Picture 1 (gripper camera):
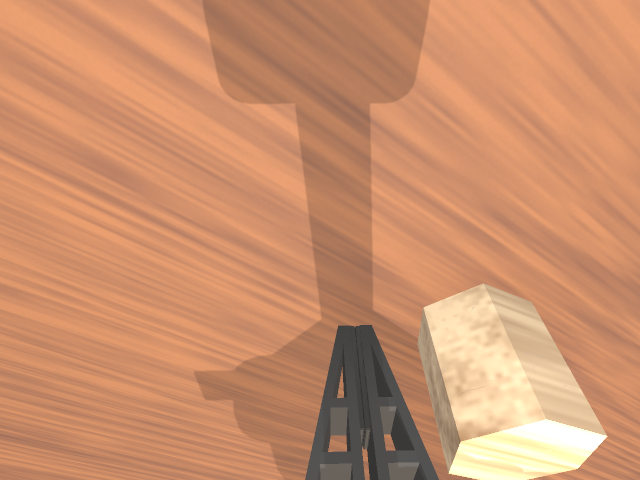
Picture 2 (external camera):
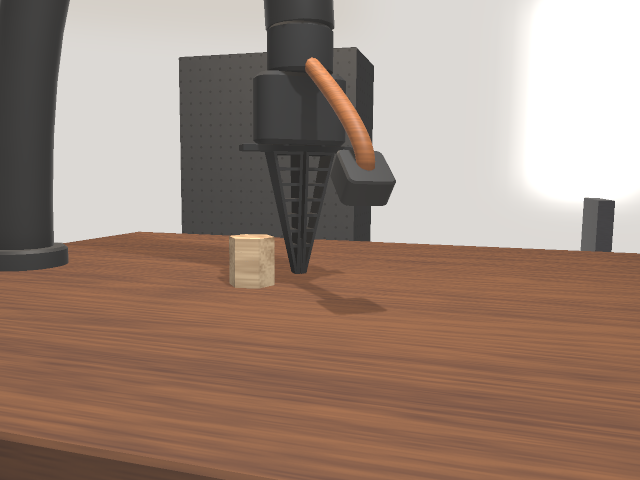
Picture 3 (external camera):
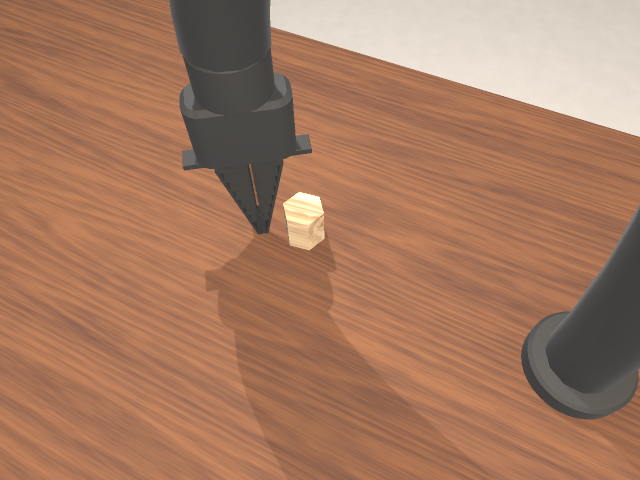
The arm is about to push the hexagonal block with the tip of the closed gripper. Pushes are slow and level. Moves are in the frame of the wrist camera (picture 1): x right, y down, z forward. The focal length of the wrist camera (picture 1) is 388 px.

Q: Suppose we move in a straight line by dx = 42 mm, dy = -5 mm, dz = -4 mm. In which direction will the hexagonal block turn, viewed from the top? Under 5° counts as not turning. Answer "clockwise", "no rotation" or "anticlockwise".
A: clockwise
